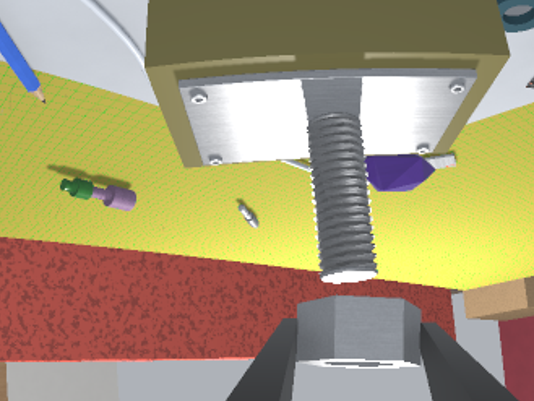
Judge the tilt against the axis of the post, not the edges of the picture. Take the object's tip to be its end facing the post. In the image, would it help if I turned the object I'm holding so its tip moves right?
No
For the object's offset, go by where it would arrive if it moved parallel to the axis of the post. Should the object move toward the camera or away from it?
away
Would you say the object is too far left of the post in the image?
No
